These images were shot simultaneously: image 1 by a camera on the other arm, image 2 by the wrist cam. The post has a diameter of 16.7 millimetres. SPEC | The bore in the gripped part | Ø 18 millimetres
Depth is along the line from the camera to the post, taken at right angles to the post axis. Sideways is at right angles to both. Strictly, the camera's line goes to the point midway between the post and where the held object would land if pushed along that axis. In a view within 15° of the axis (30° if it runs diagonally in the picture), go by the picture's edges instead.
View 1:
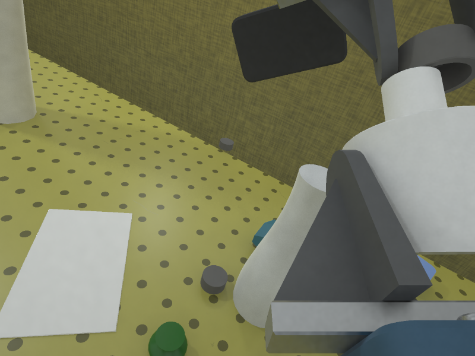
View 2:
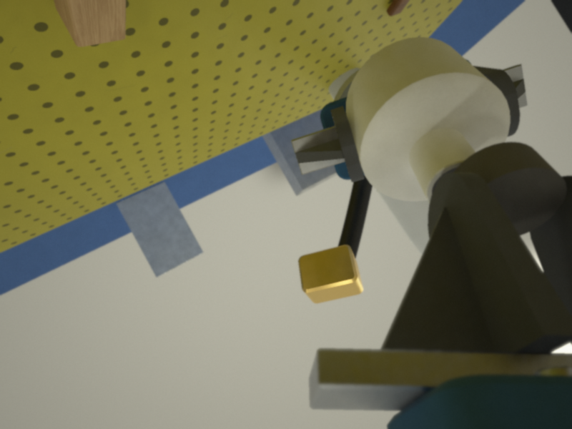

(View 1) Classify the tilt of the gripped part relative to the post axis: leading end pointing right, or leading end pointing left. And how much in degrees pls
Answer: 0.0 degrees
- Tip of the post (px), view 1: (409, 82)
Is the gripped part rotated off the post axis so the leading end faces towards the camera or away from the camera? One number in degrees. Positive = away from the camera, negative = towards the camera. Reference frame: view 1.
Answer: 0.0
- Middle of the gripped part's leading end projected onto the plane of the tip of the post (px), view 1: (436, 81)
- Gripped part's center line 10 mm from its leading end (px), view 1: (431, 54)
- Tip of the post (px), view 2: (458, 187)
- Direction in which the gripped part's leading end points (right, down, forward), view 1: [0.00, 0.97, -0.25]
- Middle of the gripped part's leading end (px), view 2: (491, 179)
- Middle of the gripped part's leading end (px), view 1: (436, 80)
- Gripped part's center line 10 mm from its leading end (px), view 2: (510, 204)
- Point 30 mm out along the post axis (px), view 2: (512, 275)
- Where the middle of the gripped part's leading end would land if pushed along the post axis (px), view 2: (491, 179)
